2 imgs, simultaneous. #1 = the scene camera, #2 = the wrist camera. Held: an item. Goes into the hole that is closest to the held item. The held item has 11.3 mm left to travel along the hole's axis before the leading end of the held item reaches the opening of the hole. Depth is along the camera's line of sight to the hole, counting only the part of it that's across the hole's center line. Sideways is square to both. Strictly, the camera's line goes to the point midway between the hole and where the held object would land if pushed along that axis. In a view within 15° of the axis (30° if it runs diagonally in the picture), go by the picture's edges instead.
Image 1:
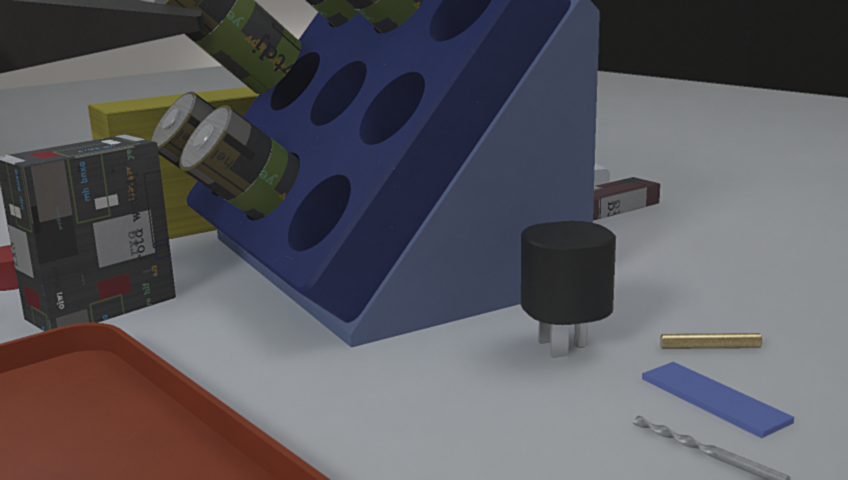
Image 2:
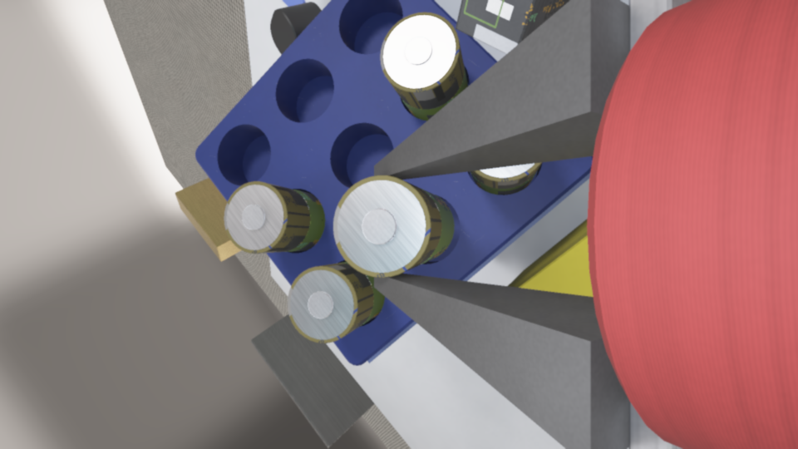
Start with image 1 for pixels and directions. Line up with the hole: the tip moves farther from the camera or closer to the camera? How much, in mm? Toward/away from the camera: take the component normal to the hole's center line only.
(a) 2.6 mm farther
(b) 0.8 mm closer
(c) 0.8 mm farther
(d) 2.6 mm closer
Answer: c
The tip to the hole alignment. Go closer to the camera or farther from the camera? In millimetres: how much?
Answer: 0.8 mm farther
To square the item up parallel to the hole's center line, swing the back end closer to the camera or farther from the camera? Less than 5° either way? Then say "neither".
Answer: neither
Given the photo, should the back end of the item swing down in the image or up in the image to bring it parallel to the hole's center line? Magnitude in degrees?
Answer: 1° down
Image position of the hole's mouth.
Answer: (294, 80)
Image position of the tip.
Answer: (277, 67)
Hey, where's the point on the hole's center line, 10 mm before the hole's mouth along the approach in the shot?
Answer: (279, 68)
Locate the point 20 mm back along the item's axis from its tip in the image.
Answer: (246, 40)
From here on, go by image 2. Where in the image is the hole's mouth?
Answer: (424, 228)
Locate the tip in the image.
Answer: (419, 226)
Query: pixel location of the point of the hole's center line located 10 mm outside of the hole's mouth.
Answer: (420, 228)
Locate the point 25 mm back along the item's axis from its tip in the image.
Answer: (406, 226)
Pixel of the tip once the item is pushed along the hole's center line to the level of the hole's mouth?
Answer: (423, 227)
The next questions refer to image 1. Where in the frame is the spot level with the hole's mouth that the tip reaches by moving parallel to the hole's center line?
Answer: (295, 81)
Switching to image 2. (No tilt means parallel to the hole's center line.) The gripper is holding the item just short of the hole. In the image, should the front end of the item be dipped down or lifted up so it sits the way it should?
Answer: down
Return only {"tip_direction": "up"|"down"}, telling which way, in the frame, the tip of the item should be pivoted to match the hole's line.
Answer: {"tip_direction": "down"}
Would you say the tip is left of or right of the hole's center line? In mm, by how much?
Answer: 0.3 mm left
